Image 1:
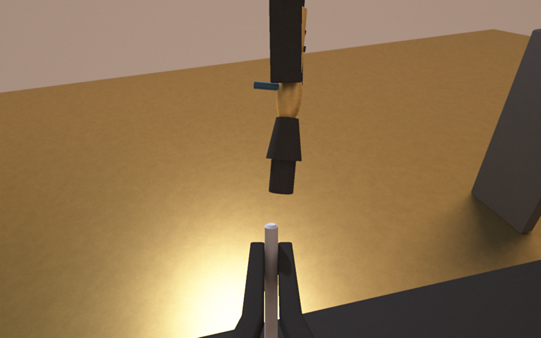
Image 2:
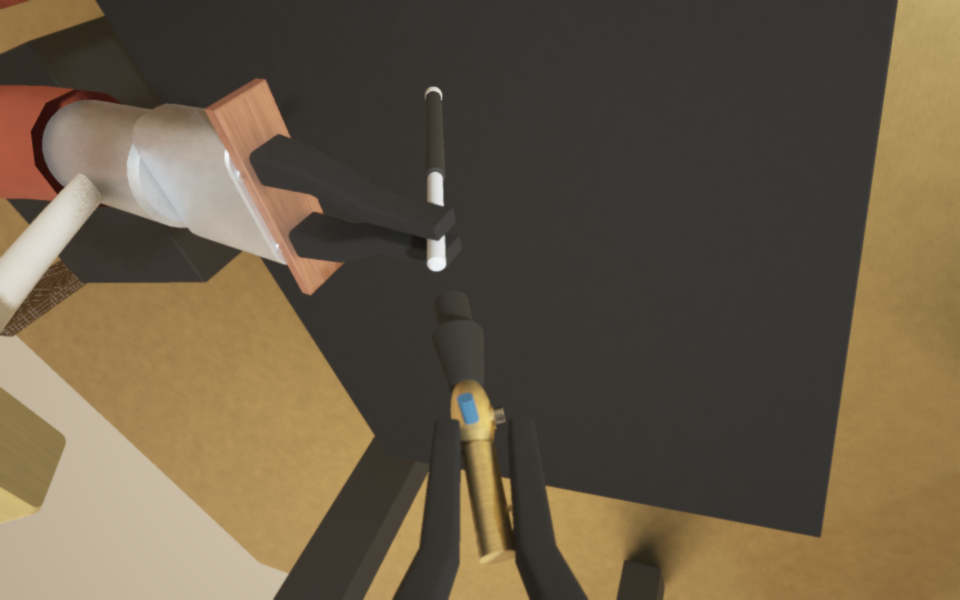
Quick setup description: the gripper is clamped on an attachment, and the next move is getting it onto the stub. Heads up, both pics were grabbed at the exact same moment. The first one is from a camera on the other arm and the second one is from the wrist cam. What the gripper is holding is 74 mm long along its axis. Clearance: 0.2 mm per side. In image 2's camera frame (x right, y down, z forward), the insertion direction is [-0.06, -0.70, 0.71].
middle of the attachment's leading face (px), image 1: (280,192)
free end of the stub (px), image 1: (271,224)
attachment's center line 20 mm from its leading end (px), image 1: (285,144)
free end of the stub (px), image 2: (436,266)
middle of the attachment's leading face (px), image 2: (450,301)
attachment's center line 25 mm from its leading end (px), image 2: (463,368)
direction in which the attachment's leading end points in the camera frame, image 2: [-0.17, -0.74, 0.65]
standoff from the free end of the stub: 13 mm
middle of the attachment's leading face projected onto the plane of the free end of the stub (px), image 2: (449,274)
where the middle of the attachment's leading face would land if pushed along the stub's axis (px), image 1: (280,221)

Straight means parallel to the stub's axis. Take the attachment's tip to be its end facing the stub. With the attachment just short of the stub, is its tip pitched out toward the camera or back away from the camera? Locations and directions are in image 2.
Out toward the camera

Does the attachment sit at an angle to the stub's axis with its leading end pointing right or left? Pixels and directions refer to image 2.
left

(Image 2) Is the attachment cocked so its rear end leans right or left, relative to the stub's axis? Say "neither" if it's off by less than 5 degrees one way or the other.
right

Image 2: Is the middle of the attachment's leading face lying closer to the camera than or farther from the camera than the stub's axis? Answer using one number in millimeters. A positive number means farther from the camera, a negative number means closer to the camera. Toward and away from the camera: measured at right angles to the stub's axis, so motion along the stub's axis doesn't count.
3

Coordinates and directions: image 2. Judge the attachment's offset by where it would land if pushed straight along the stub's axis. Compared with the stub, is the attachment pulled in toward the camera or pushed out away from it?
Pushed out

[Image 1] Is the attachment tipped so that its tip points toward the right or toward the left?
Its tip points toward the left.

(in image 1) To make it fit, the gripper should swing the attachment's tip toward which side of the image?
Right
